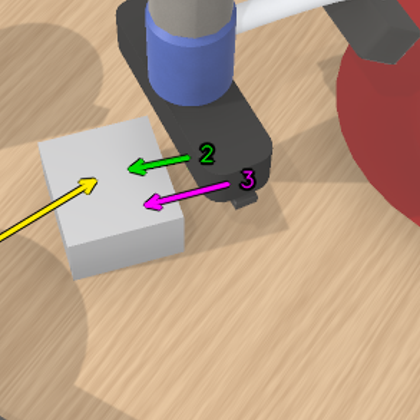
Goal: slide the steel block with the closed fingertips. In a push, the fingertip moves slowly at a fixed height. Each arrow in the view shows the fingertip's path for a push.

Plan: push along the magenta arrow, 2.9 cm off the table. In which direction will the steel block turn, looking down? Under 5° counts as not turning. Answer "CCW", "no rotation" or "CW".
CW
